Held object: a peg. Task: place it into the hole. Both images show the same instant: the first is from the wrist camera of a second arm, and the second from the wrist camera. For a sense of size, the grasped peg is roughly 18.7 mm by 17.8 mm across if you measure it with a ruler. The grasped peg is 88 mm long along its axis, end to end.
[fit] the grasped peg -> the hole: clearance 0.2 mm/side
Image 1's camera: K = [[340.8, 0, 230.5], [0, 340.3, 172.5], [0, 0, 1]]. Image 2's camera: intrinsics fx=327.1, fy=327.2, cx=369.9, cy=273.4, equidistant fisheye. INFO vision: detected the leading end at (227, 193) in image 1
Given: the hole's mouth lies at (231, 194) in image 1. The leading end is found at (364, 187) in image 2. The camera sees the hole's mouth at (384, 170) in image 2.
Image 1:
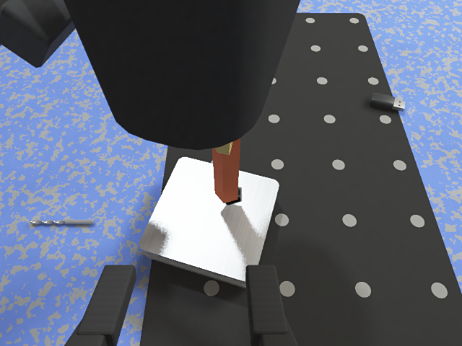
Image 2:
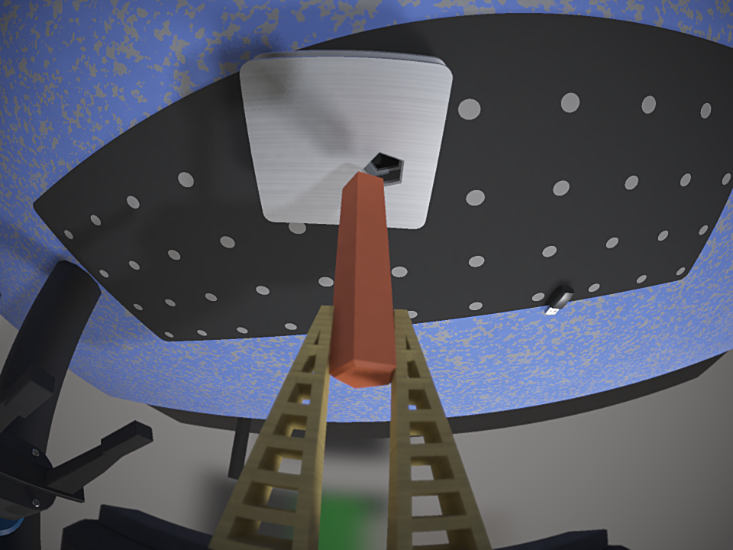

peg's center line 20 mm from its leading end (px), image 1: (227, 179)
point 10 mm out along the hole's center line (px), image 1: (231, 188)
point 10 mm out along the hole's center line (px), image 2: (384, 181)
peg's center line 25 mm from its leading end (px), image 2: (364, 223)
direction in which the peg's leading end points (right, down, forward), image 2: [-0.01, -0.76, 0.65]
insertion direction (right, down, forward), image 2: [0.03, -0.76, 0.65]
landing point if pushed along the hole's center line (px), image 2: (366, 169)
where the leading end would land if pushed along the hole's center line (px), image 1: (227, 203)
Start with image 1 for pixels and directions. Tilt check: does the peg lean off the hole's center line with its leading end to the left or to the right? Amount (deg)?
1 degree left
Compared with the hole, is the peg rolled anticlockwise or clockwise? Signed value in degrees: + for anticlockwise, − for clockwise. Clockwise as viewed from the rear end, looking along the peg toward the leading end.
0
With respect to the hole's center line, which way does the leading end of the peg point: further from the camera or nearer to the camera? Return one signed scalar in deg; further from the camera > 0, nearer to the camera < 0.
-2
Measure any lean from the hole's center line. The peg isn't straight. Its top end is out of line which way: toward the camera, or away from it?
away
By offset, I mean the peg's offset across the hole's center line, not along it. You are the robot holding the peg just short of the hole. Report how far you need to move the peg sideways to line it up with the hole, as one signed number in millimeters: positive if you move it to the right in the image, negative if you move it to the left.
+3.0 mm
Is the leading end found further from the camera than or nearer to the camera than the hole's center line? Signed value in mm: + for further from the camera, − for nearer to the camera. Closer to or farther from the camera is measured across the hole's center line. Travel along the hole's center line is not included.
-8.4
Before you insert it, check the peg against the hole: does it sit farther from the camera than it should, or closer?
Closer
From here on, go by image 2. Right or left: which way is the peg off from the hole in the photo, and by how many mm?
Left, 8.9 mm
